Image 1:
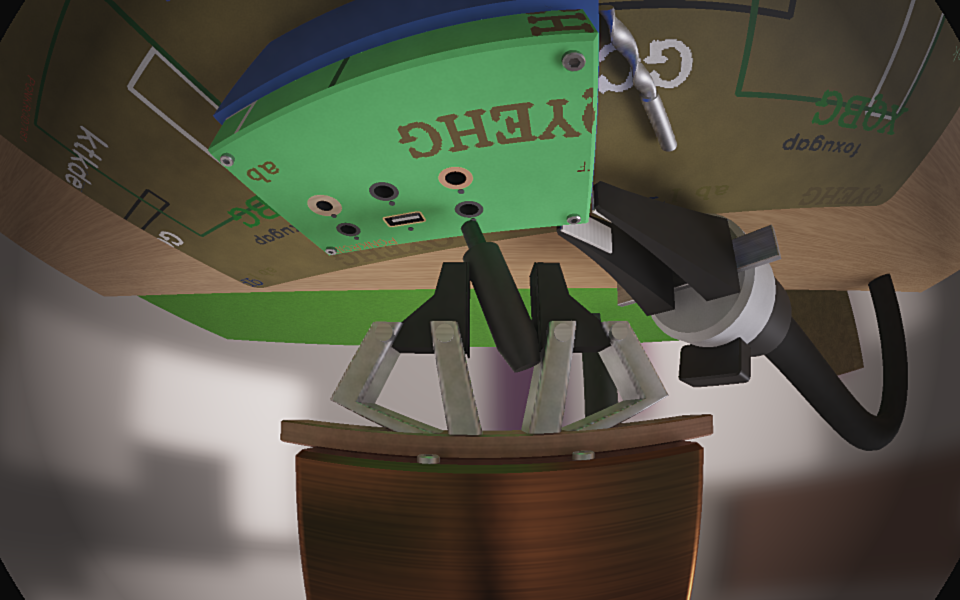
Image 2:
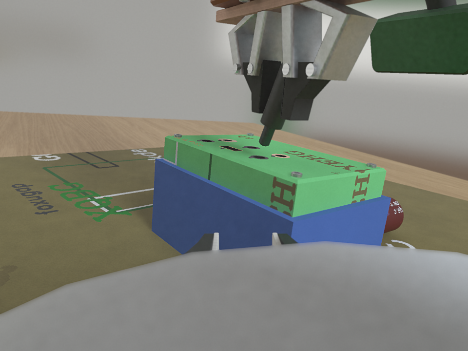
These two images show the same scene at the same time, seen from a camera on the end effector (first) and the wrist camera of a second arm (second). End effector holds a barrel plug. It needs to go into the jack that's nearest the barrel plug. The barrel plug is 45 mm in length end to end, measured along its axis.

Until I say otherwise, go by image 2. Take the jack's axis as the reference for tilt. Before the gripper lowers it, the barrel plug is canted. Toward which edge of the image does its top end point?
Right
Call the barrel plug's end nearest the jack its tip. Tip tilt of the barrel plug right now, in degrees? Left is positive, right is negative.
+13°
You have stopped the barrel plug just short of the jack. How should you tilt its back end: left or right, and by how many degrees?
Left, 13°
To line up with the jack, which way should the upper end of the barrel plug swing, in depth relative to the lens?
Away from the lens
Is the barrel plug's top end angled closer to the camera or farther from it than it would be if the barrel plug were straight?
It's angled closer to the camera.
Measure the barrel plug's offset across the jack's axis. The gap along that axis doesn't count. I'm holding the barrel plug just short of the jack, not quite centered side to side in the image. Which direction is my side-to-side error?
Rightward.
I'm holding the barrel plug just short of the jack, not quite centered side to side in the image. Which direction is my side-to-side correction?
Leftward.
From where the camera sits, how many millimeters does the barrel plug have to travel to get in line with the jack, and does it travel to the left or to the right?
1.1 mm, to the left
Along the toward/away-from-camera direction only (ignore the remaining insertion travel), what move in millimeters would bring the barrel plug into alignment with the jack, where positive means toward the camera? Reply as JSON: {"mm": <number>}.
{"mm": 0.7}
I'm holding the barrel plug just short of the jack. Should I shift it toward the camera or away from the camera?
I should shift it toward the camera.
